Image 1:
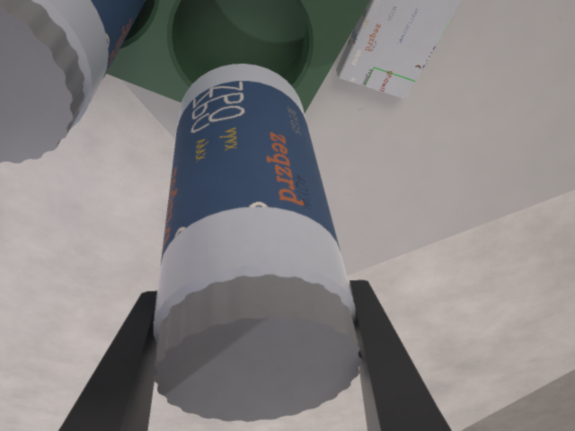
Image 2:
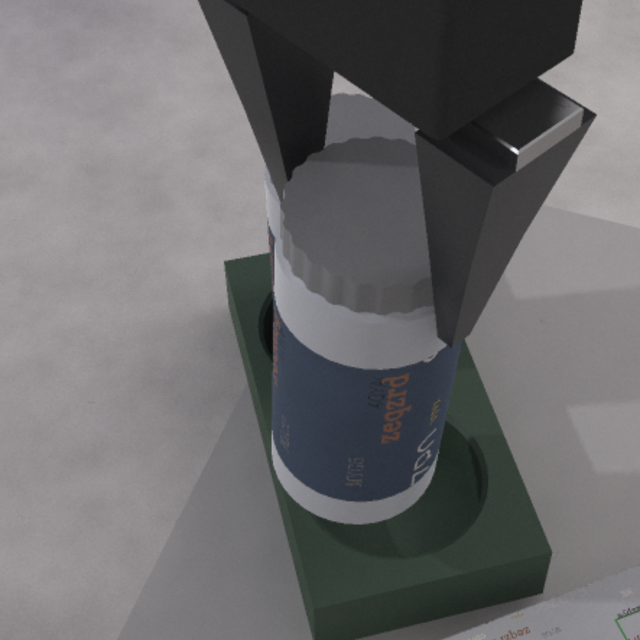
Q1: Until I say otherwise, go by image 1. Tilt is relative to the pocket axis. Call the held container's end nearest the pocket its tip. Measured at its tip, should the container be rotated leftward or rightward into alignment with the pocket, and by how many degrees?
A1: Rightward, 4.2°
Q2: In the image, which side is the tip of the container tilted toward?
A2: Left
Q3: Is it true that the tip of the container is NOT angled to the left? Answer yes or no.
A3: no
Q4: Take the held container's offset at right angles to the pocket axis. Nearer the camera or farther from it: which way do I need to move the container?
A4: Nearer the camera.
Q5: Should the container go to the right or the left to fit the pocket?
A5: It should go to the left.
